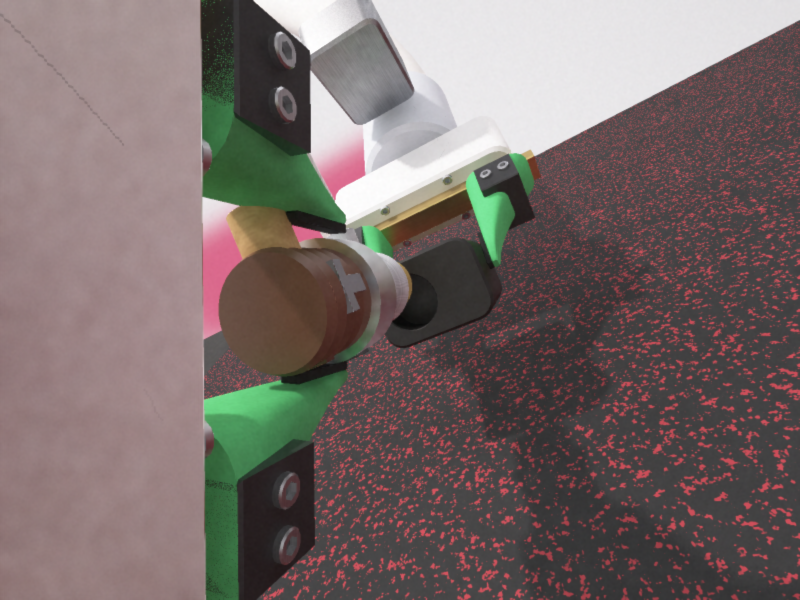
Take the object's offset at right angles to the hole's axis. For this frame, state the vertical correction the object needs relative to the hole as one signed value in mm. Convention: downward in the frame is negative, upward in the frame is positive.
-7.9 mm

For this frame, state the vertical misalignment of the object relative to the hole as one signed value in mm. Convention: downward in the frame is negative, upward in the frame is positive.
+7.9 mm

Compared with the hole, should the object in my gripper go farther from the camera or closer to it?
It should go closer to the camera.
